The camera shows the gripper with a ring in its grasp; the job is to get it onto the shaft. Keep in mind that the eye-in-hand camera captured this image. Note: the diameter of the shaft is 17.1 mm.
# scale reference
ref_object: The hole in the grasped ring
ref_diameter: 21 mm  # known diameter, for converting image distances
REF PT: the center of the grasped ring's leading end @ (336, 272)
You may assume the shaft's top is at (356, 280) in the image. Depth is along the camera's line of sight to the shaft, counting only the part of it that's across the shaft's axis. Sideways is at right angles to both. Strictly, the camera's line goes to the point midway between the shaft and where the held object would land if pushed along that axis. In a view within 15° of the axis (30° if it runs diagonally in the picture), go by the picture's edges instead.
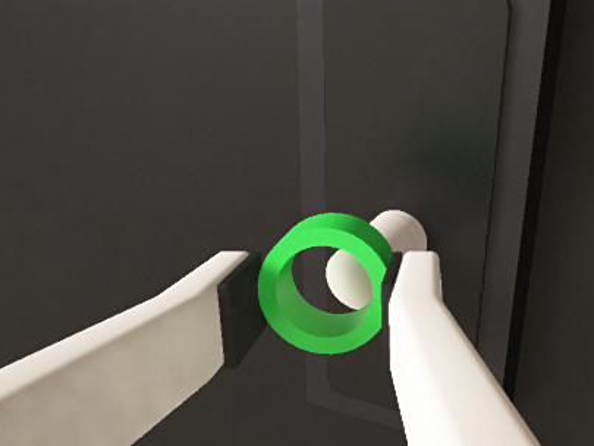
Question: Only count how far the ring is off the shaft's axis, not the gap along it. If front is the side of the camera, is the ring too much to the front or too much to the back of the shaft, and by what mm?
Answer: Too much to the front, 4 mm.

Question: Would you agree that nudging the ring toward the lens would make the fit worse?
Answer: Yes

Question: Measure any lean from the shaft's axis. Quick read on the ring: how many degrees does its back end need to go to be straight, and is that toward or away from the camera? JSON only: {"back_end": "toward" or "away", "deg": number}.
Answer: {"back_end": "away", "deg": 19.2}

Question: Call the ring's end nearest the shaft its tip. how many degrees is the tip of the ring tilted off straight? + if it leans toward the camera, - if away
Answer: -19.2°
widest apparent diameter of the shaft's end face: 69 px
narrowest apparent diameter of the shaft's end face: 54 px
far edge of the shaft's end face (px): (337, 298)
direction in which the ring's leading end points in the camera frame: [0.00, -0.25, 0.97]
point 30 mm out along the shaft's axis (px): (292, 345)
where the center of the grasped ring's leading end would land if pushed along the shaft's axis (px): (352, 257)
